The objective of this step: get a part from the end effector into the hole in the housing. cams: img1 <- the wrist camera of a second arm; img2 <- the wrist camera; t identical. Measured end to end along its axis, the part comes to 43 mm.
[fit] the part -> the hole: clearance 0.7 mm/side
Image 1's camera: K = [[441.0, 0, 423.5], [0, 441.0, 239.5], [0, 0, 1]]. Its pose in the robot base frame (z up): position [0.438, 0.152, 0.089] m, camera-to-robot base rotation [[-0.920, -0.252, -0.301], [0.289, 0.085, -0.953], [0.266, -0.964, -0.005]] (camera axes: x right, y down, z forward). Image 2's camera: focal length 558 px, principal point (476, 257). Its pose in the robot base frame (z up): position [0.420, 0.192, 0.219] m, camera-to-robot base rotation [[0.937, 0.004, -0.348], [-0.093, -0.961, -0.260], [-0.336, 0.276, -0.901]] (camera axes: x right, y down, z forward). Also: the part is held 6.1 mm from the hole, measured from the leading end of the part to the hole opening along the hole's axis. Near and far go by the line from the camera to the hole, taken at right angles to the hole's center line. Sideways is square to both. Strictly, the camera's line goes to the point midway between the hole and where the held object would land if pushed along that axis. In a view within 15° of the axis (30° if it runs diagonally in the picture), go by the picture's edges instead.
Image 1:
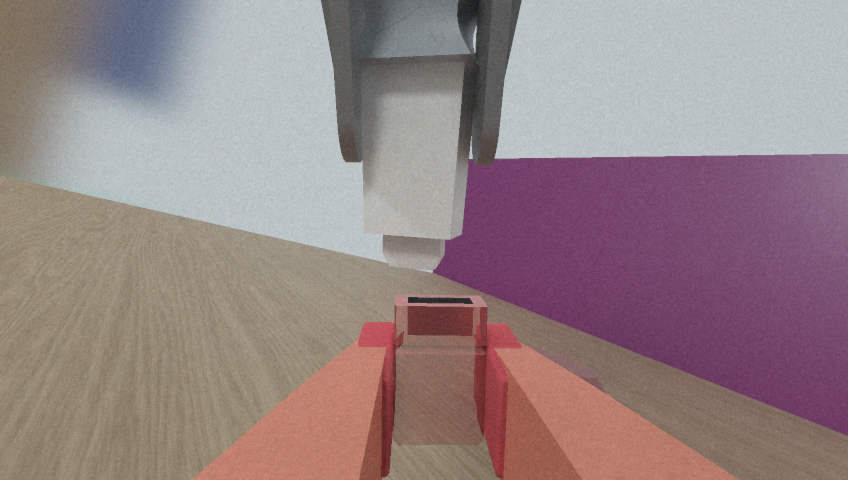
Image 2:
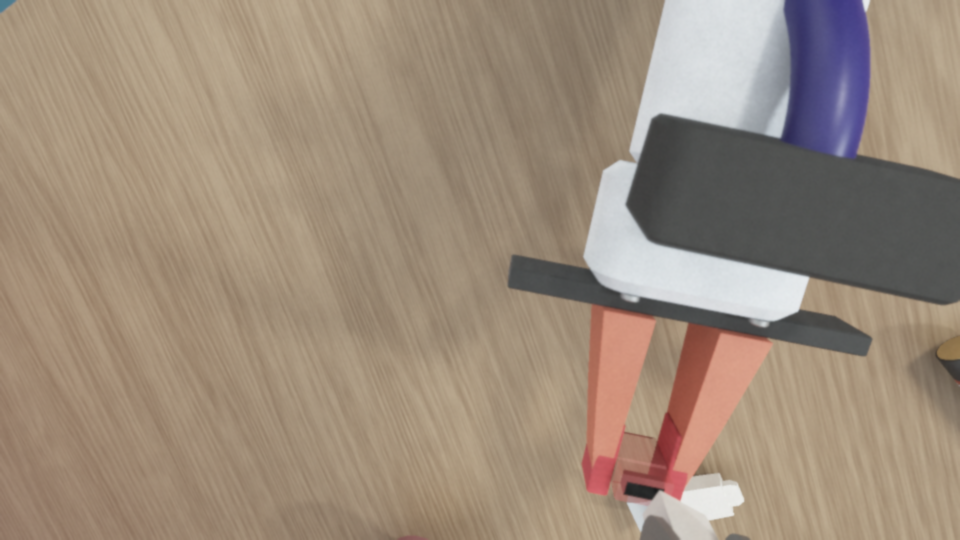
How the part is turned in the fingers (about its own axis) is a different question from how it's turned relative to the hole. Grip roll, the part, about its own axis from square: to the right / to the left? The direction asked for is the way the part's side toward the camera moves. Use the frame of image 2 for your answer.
right
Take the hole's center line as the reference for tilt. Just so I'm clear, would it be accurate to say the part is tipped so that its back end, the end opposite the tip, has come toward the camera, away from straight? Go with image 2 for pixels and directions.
Yes
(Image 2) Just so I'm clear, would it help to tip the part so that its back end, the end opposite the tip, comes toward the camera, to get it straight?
No
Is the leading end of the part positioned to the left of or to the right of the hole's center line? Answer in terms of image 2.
right
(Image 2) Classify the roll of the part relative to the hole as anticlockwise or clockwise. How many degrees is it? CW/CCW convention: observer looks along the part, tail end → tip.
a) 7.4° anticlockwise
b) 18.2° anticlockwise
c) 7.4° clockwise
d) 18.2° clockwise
d
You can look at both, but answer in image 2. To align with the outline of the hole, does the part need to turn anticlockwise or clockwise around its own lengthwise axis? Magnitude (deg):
18.2° anticlockwise
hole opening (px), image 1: (439, 300)
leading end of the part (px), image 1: (412, 267)
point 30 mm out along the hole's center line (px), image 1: (444, 120)
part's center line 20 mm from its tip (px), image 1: (417, 140)
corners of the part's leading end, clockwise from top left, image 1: (389, 266), (394, 263), (436, 267), (432, 270)
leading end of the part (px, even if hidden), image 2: (668, 501)
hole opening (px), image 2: (644, 492)
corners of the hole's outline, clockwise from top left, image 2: (627, 481), (665, 489), (661, 502), (623, 494)
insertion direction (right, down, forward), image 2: [0.08, -0.27, 0.96]
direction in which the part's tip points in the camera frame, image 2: [0.10, -0.22, 0.97]
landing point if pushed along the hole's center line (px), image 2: (663, 486)
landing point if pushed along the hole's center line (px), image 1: (412, 304)
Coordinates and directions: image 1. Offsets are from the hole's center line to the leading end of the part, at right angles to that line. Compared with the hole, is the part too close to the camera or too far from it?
Too close
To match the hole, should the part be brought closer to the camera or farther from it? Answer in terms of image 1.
Farther
